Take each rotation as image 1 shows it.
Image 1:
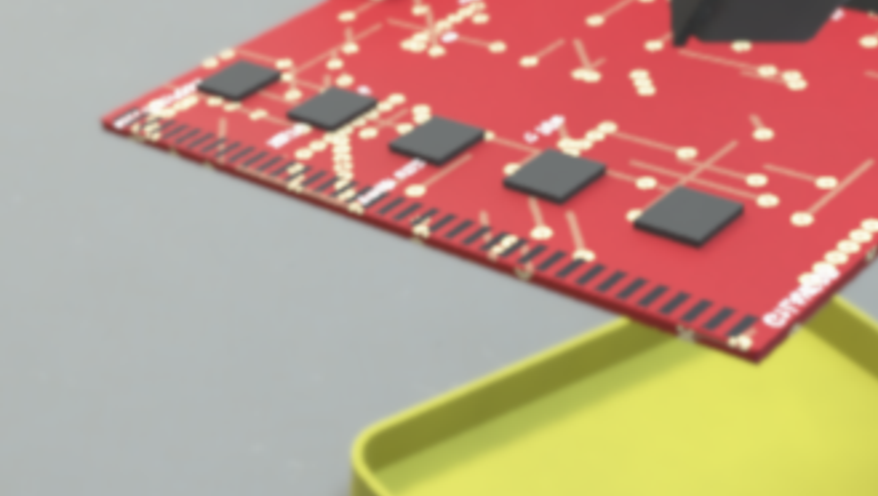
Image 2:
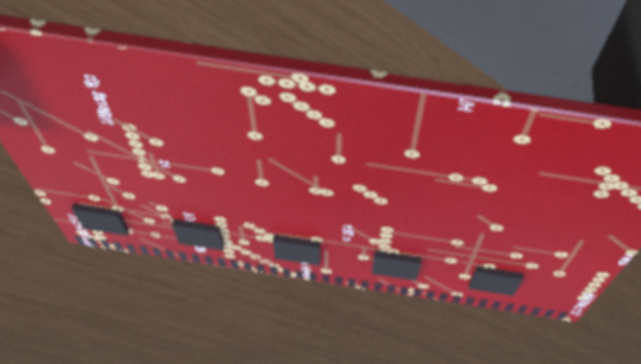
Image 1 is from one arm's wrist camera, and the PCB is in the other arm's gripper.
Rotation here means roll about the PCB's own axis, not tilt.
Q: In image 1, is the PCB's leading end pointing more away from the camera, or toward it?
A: Toward
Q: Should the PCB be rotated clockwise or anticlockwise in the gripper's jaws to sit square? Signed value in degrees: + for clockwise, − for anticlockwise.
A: +9.5
